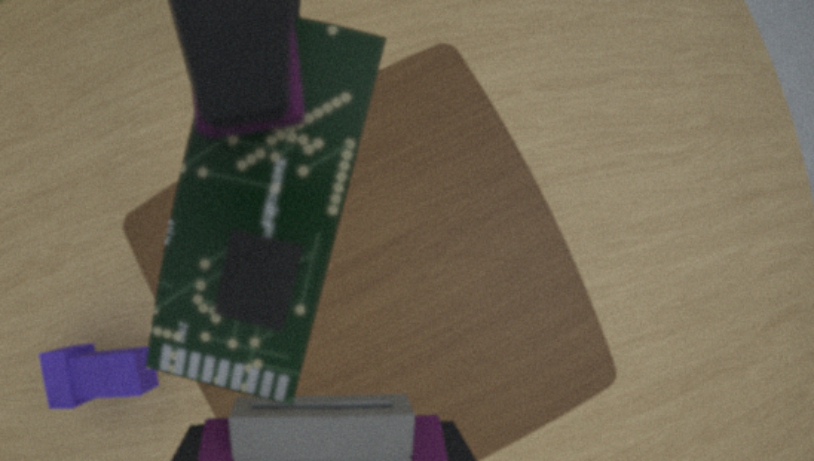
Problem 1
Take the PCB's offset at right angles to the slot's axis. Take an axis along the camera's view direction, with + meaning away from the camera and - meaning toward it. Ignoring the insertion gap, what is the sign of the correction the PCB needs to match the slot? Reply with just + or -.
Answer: +

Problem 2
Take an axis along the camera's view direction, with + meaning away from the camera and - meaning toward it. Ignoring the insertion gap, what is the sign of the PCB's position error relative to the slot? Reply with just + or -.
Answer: -

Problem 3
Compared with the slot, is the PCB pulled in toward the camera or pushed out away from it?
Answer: Pulled in

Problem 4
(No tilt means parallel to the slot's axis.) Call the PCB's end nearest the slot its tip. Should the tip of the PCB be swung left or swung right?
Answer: It should be swung right.

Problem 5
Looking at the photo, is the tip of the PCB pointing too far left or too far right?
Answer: It's pointing too far left.

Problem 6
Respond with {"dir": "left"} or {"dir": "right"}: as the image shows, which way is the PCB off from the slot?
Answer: {"dir": "left"}

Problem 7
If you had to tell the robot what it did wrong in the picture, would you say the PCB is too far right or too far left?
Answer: I'd say it's too far left.

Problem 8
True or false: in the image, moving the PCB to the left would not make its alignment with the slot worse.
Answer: False
